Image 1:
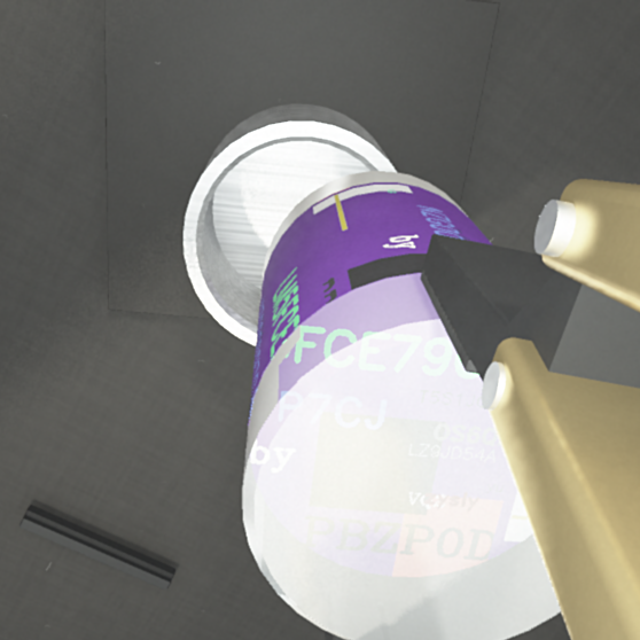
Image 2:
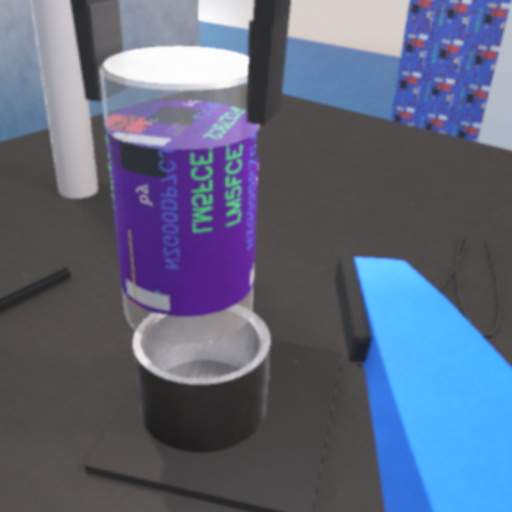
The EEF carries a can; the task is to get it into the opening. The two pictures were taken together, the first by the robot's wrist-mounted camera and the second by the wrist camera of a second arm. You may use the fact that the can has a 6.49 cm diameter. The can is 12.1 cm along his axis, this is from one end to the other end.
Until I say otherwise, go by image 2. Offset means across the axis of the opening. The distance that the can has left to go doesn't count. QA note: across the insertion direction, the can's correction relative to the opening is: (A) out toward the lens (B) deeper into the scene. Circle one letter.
B
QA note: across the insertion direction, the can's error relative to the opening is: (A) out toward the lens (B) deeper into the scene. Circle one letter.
A
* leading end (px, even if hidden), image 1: (371, 283)
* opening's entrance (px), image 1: (300, 246)
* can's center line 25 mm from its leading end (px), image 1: (380, 311)
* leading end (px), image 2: (189, 307)
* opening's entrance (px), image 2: (202, 337)
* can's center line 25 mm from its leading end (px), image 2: (187, 266)
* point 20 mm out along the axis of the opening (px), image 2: (201, 309)
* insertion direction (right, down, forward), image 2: [-0.03, 0.84, 0.54]
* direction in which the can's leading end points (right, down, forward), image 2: [-0.03, 0.84, 0.54]
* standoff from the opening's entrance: 35.0 mm
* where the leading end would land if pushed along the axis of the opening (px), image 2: (190, 360)
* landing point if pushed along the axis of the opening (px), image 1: (362, 250)
